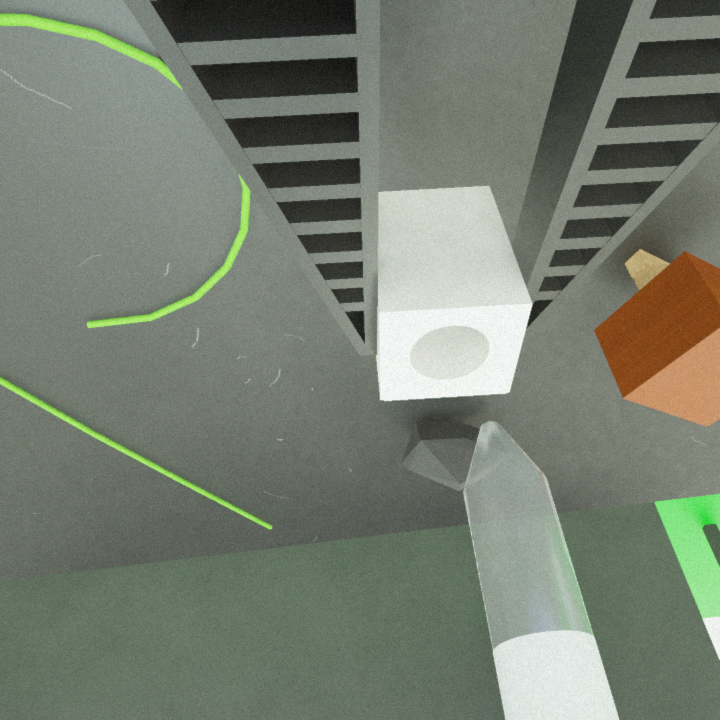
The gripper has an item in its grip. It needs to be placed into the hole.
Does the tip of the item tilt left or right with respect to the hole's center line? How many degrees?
0.0°

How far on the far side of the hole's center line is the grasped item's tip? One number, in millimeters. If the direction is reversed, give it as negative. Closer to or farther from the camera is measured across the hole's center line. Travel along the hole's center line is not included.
-1.9

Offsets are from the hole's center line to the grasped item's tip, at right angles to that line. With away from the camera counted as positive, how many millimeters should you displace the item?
1.9 mm

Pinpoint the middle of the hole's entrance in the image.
[450, 359]

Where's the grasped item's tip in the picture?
[490, 426]

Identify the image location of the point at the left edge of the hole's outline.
[411, 368]

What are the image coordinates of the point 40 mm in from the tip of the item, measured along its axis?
[541, 637]

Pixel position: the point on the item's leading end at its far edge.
[491, 432]

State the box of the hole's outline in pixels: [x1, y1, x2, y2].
[410, 330, 491, 385]

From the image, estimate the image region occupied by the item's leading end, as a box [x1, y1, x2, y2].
[480, 421, 499, 432]

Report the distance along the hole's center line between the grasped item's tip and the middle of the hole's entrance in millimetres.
21.4 mm

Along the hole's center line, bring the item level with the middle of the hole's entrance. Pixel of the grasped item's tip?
[471, 349]
